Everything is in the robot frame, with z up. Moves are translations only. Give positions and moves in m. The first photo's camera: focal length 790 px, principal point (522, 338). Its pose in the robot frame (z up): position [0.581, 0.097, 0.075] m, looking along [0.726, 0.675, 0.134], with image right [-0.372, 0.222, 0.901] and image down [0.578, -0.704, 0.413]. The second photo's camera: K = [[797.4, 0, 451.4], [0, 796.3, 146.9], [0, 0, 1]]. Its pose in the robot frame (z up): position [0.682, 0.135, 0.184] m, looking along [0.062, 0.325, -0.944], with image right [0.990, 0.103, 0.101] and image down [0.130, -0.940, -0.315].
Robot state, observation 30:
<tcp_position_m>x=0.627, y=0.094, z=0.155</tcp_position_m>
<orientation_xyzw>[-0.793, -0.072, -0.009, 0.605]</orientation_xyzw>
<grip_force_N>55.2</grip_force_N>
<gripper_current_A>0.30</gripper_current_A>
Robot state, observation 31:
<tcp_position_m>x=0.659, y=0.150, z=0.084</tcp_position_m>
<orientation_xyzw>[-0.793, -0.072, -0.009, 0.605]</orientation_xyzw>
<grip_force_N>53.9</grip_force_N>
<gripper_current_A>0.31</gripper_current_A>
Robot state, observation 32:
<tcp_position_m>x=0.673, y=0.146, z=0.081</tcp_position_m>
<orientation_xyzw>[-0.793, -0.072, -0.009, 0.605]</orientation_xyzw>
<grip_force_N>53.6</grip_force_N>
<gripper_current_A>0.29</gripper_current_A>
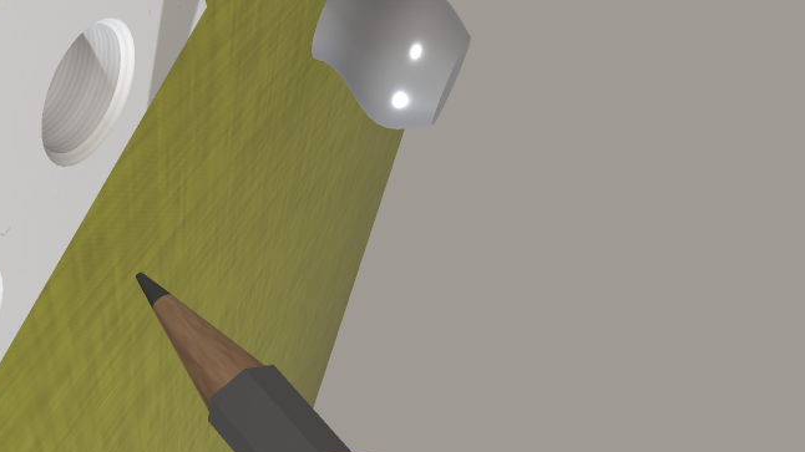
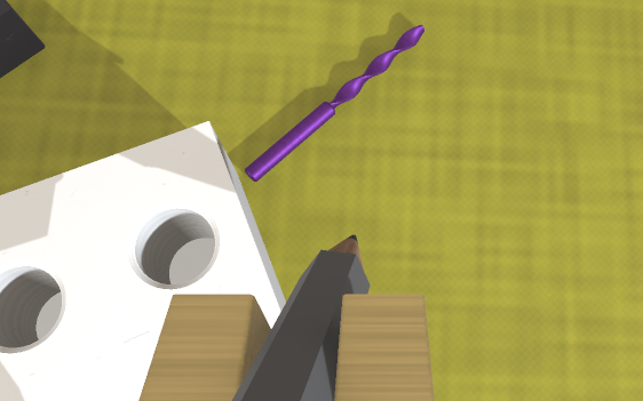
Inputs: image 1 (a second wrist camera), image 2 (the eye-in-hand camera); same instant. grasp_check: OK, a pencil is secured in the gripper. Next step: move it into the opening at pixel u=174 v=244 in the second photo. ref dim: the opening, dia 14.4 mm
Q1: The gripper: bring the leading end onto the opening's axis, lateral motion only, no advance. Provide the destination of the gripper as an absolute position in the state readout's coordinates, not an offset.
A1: x=0.641, y=0.141, z=0.081
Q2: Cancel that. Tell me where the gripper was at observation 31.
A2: x=0.659, y=0.150, z=0.084
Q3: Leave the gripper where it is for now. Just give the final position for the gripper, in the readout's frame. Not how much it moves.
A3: x=0.673, y=0.146, z=0.081
